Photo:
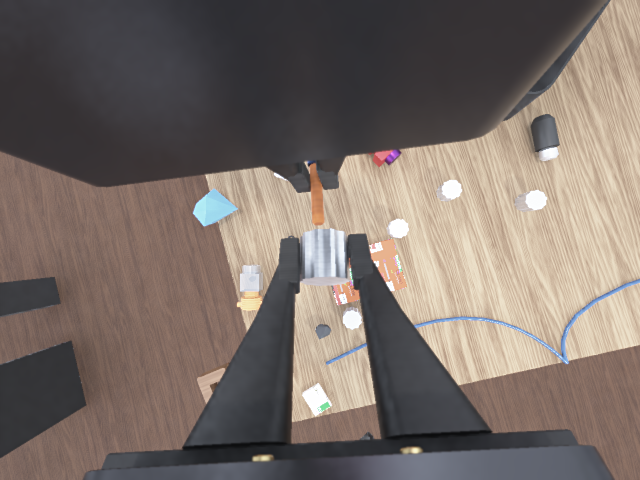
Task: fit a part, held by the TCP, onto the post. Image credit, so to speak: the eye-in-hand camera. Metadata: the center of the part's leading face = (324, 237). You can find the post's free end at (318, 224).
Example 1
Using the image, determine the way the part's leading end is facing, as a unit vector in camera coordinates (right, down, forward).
[-0.02, -0.94, 0.33]
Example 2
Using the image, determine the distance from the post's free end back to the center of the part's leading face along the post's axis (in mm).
9.5
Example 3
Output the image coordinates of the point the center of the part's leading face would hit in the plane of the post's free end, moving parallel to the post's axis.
(322, 220)
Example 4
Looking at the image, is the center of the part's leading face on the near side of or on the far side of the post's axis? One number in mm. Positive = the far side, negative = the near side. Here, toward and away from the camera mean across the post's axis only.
-5.2
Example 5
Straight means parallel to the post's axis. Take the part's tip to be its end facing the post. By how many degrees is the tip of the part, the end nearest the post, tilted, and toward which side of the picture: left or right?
2° to the right
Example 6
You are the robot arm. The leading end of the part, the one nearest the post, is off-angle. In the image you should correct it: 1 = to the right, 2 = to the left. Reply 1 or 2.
2
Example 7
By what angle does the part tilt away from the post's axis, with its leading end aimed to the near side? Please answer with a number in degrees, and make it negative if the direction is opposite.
-1
